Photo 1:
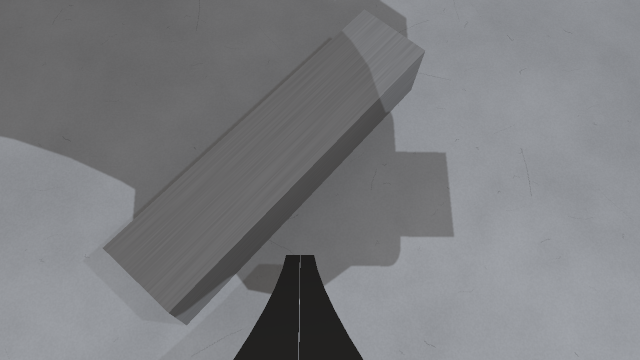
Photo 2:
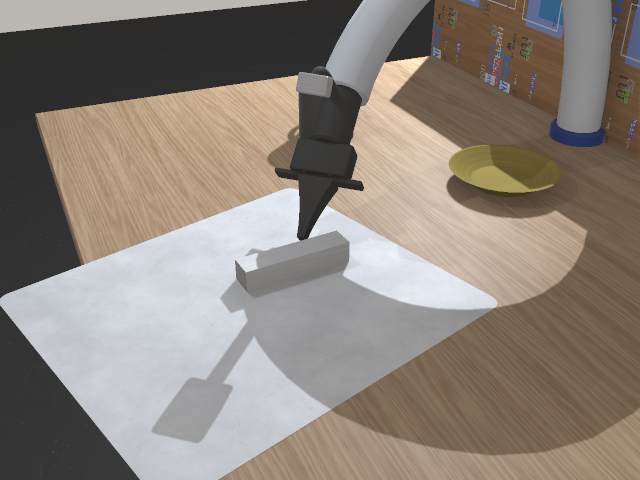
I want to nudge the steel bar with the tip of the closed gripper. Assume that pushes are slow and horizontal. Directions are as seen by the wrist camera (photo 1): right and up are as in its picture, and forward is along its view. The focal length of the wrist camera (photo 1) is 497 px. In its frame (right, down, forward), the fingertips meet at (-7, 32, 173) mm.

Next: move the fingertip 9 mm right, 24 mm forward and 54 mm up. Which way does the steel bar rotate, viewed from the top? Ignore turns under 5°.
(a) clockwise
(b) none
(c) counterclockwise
c

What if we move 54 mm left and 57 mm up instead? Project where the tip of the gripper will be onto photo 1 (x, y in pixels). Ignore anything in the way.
(144, 106)

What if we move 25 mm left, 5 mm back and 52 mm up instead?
(225, 120)

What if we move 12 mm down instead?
(299, 303)
